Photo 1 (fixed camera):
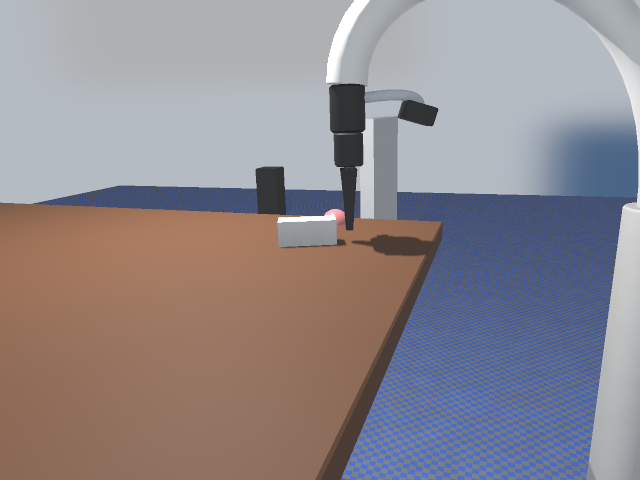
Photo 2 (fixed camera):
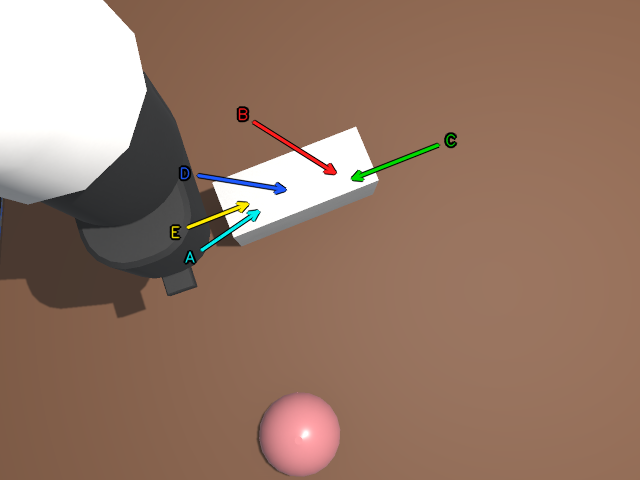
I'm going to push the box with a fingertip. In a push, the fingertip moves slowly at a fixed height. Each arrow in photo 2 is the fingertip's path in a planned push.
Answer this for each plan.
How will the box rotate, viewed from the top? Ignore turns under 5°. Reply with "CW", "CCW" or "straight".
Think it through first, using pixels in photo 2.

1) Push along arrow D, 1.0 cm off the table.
Center of mass: (296, 188)
Path: (198, 175) to (284, 189)
The line of the push goes through the center of mass.
The fingertip meets that side 59° from head-on, so it slides along it, and the force ends up right of the center of mass.
That turns it counterclockwise.
Answer: CCW
